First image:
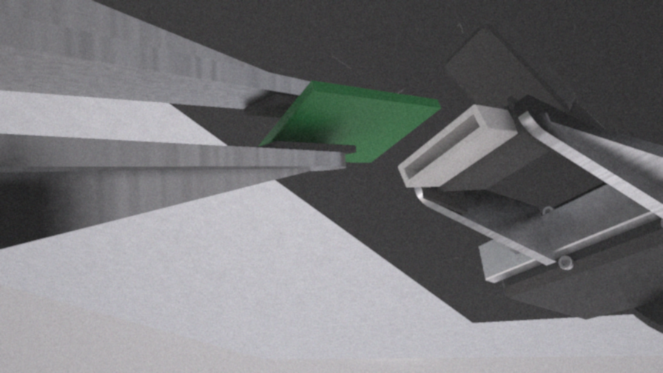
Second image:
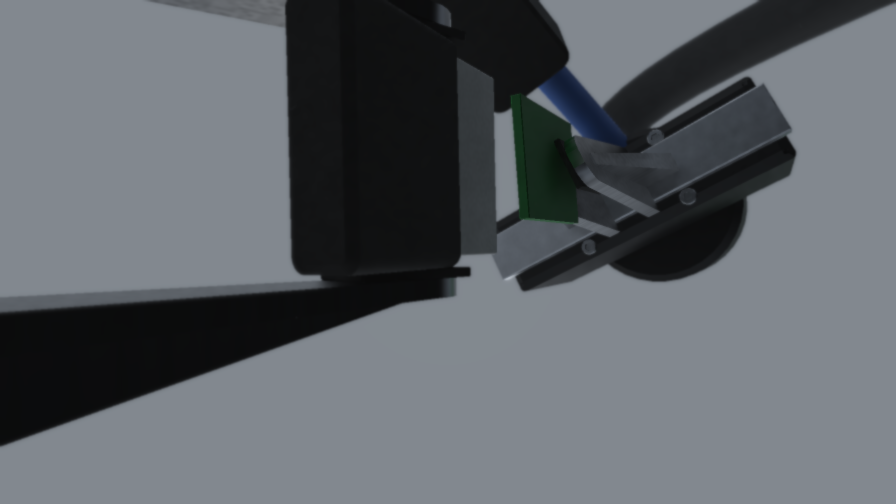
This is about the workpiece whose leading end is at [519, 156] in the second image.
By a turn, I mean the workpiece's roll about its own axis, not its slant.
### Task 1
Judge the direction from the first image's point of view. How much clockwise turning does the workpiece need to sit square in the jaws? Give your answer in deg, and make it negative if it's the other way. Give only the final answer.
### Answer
22
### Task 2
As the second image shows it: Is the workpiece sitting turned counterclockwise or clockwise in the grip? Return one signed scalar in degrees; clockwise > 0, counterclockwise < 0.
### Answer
22
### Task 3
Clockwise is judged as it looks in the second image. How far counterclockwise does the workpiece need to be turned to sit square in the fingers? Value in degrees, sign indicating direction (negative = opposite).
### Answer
22
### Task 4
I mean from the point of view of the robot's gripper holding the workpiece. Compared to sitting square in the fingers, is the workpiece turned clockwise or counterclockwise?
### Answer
counterclockwise
